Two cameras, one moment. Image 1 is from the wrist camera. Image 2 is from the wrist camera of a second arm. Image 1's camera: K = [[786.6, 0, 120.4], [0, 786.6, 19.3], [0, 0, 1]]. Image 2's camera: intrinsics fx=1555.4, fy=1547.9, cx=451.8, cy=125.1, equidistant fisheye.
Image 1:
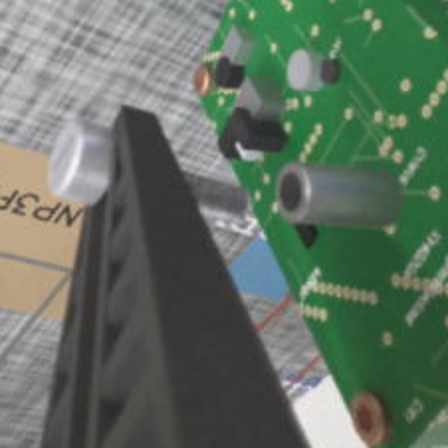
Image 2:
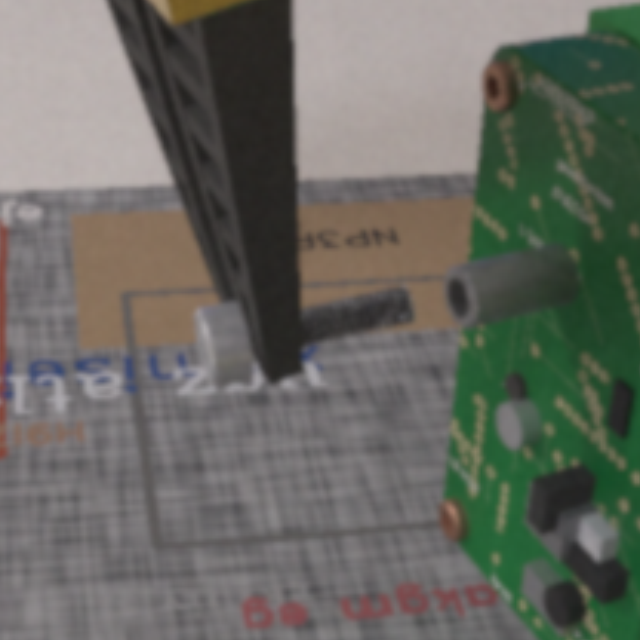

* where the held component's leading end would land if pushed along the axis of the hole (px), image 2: (465, 291)
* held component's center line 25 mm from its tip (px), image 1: (63, 155)
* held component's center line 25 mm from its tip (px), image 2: (204, 349)
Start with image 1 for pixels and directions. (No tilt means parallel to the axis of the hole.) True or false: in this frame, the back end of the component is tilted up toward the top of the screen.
True
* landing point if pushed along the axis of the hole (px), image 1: (291, 209)
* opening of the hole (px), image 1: (290, 191)
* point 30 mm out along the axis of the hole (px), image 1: (76, 178)
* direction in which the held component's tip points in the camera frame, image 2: [0.94, -0.18, 0.30]
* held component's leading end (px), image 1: (240, 206)
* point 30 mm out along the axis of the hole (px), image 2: (230, 349)
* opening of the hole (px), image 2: (458, 298)
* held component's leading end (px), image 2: (408, 303)
